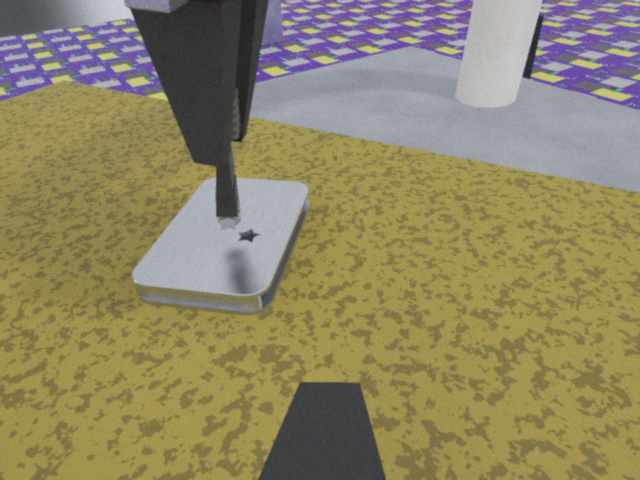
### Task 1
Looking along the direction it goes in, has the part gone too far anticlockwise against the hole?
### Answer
Yes
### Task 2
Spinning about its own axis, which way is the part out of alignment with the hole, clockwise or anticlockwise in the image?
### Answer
It's out anticlockwise.
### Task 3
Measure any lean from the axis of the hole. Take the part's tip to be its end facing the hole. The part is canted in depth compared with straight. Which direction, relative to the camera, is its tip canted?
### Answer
Away from the camera
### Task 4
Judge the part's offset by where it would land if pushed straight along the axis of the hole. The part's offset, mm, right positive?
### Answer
-8.4 mm
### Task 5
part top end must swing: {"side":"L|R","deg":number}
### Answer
{"side":"L","deg":4.9}
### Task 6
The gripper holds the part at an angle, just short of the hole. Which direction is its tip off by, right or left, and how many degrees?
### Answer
Left, 4.9 degrees
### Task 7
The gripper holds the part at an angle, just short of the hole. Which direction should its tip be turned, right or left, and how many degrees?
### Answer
Right, 4.9 degrees
